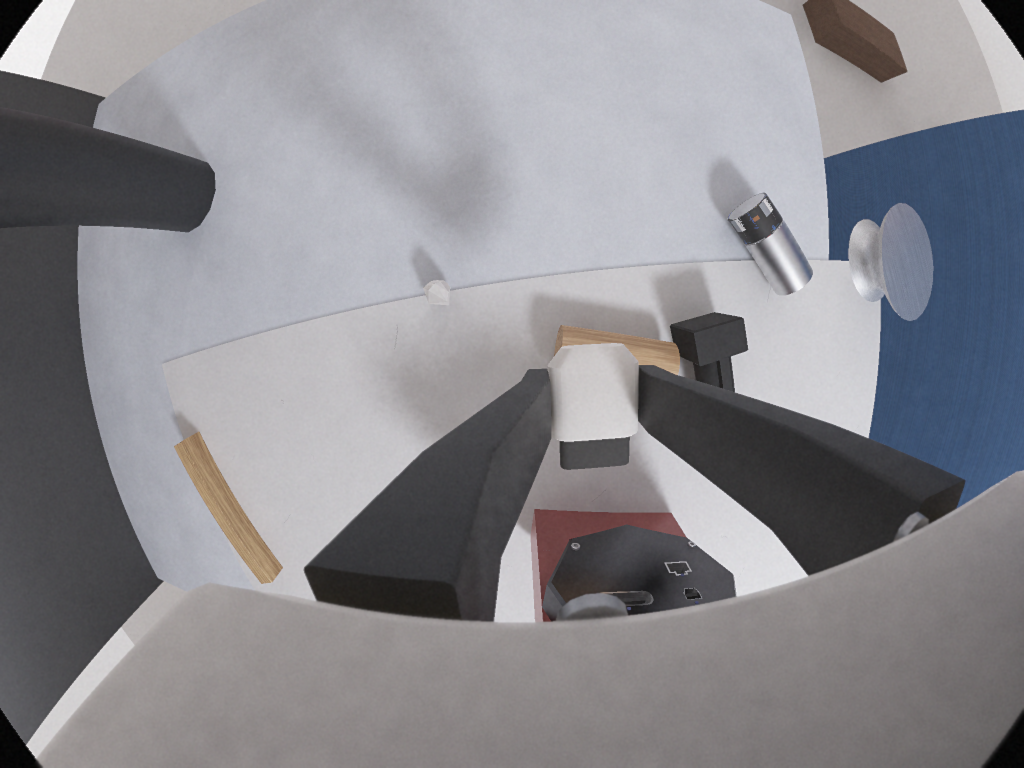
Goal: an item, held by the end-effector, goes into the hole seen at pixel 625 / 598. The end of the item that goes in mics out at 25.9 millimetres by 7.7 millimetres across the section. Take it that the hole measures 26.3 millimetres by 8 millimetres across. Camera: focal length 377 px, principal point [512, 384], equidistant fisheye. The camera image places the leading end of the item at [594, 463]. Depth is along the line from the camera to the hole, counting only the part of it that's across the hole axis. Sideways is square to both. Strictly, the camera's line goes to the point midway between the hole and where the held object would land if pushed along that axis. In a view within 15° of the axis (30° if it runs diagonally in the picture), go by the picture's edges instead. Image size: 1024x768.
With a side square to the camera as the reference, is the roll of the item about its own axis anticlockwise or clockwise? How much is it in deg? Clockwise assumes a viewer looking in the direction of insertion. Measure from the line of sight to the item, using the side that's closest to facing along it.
9° anticlockwise

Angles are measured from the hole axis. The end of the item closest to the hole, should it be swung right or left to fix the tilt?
It should be swung left.

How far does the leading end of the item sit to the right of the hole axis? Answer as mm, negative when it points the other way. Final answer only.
-28.0

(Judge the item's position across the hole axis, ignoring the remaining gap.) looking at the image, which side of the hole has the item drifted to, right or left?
left
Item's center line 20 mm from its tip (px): [594, 412]
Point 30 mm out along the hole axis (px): [642, 551]
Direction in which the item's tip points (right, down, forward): [0.08, 0.97, 0.22]

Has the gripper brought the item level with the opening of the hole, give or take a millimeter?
No
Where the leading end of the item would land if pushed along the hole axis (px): [564, 595]
